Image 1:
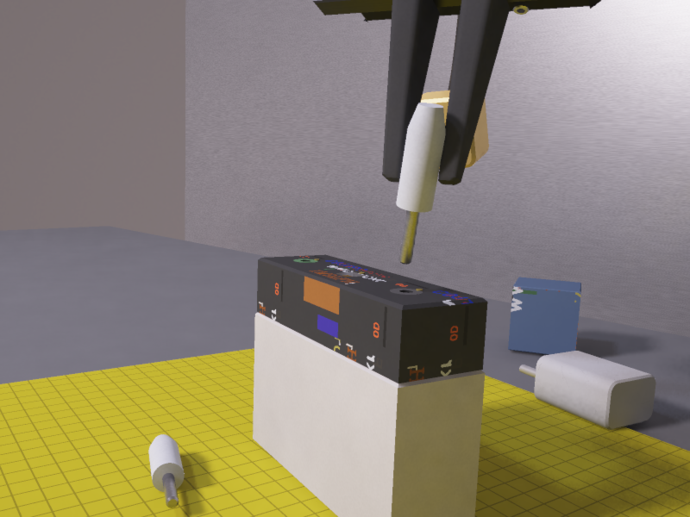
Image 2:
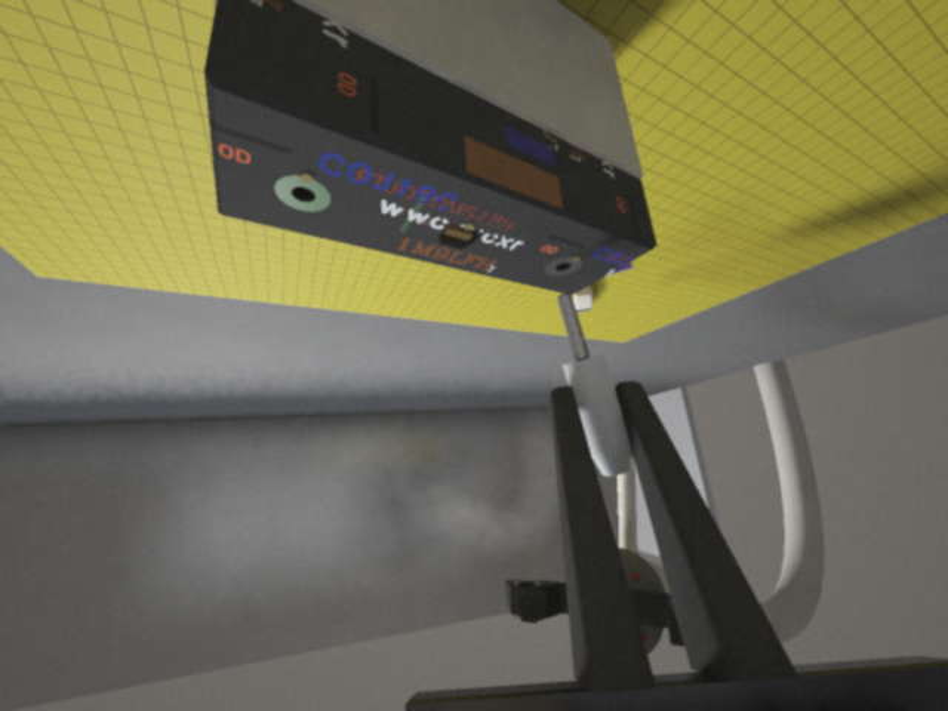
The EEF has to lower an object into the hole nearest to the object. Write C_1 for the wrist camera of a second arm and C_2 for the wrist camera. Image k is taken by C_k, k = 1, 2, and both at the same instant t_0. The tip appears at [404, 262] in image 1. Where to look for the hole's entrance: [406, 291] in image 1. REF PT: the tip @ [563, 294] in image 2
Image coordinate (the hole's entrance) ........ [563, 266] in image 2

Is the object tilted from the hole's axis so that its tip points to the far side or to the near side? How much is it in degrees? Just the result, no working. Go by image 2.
13 deg to the near side

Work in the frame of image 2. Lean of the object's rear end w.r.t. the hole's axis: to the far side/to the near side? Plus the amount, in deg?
13 deg to the far side

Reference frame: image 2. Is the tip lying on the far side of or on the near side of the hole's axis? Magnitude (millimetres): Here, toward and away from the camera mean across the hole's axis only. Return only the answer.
1.2 mm to the near side

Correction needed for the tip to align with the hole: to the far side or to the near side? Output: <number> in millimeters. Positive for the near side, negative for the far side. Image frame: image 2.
-1.2

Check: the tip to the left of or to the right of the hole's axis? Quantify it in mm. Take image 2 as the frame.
1.0 mm left

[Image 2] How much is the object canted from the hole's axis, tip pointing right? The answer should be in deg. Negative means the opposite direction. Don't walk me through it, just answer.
-7

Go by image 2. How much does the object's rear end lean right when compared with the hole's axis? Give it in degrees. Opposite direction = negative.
+7
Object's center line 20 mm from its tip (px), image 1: [415, 199]
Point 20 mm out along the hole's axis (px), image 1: [409, 225]
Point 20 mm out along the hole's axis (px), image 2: [574, 335]
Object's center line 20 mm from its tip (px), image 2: [585, 367]
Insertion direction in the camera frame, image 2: [-0.07, -0.96, 0.28]
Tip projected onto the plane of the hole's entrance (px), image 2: [559, 265]
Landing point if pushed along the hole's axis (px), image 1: [403, 290]
